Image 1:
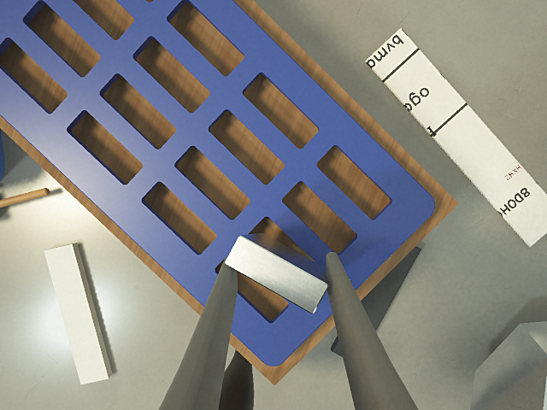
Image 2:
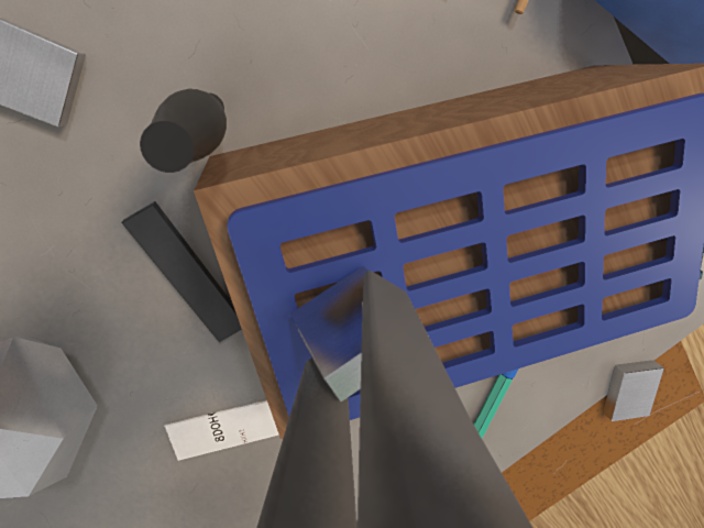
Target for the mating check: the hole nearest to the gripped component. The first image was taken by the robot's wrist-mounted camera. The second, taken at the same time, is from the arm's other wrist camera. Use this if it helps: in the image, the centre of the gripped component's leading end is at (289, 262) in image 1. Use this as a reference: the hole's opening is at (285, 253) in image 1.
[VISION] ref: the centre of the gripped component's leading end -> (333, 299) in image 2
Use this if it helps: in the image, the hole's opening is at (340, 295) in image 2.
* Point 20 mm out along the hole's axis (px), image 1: (285, 263)
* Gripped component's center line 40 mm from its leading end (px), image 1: (275, 273)
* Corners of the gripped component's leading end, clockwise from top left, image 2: (289, 313), (363, 265), (375, 286), (303, 334)
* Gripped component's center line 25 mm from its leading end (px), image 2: (358, 332)
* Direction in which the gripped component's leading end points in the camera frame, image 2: [-0.34, -0.33, 0.88]
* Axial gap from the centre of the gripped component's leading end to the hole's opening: 3.5 mm
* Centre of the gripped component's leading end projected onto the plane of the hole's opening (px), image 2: (331, 295)
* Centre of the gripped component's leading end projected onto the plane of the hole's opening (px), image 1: (289, 260)

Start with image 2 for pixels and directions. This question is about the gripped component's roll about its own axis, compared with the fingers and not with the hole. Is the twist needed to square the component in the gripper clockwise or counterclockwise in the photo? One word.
counterclockwise

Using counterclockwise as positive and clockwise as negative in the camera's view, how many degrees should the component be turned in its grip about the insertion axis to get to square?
+31°

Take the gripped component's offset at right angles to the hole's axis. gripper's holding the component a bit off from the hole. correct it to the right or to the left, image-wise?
to the right

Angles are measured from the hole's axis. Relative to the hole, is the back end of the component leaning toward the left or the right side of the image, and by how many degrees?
Toward the right side, 9 degrees

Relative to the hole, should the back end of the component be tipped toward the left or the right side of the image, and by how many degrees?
Toward the left side, 9 degrees

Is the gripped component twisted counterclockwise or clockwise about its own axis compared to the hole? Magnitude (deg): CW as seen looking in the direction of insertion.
Counterclockwise, 16 deg

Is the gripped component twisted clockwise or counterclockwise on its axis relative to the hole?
Counterclockwise

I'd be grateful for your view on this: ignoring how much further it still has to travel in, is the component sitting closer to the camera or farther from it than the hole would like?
closer

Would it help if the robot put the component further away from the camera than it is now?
Yes
